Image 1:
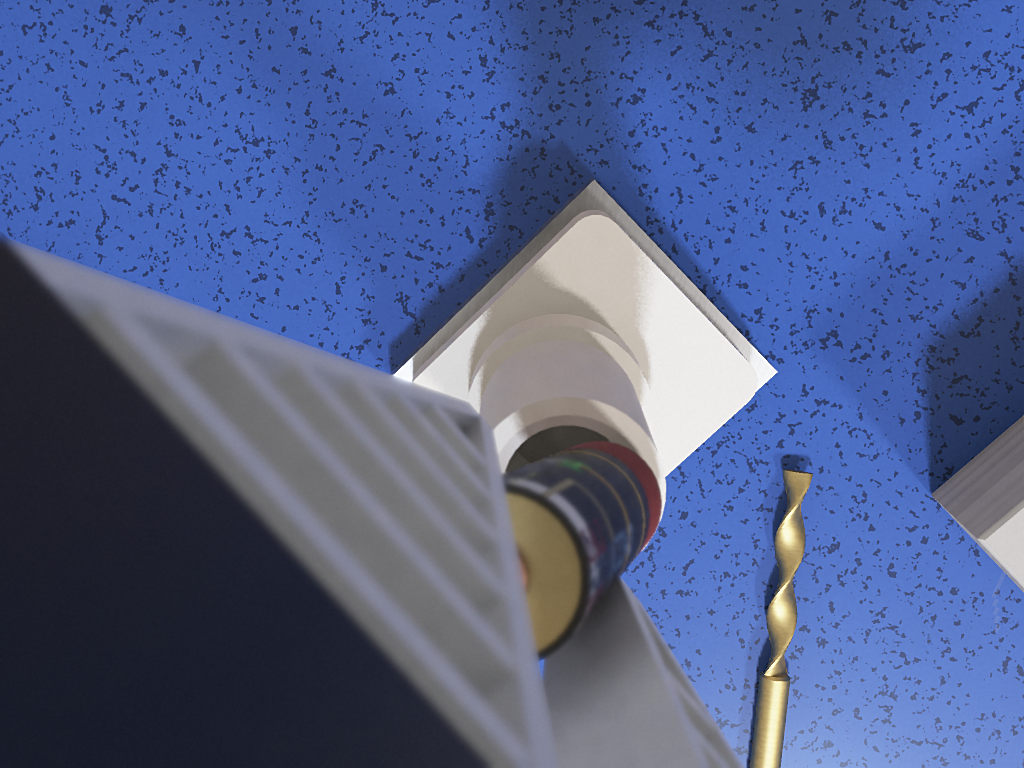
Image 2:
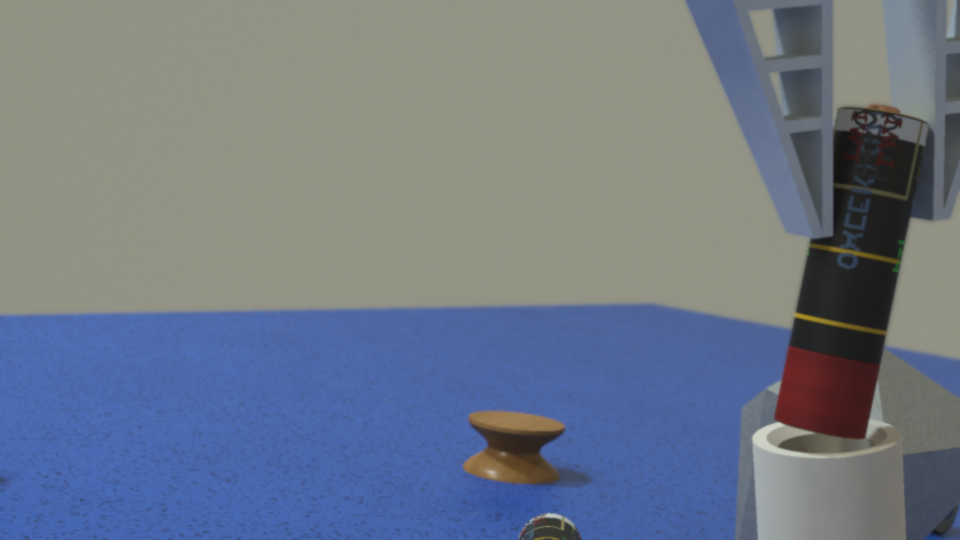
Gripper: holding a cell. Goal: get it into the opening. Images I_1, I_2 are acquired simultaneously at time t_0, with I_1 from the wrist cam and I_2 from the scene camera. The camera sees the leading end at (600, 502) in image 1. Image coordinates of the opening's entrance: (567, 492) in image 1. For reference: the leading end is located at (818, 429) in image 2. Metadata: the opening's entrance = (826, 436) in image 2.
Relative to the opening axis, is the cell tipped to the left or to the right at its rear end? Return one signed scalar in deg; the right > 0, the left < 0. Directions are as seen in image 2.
+13.9

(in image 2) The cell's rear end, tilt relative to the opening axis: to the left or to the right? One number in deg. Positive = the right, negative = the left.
+13.9

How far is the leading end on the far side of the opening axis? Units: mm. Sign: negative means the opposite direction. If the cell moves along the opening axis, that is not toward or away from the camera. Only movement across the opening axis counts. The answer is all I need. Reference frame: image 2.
-3.7

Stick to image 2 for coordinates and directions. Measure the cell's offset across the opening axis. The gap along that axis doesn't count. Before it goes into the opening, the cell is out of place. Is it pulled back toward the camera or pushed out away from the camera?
Pulled back

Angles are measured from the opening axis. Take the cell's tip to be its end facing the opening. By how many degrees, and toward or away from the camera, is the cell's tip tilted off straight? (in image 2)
11.0 degrees, toward the camera.

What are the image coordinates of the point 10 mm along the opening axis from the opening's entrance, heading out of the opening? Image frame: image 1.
(570, 521)

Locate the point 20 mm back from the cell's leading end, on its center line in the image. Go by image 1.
(569, 524)

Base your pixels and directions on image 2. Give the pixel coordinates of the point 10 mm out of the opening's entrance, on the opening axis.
(823, 374)

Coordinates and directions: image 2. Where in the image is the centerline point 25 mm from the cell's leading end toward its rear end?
(850, 273)

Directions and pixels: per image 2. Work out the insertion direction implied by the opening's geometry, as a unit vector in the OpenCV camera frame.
[0.08, 0.98, 0.17]

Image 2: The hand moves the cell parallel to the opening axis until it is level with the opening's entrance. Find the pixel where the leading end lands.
(819, 442)

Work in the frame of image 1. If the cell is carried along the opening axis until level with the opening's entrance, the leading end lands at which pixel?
(599, 496)

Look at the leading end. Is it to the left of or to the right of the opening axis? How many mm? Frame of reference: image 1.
3.7 mm right

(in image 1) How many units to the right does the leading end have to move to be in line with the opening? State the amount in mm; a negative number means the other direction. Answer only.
-3.7
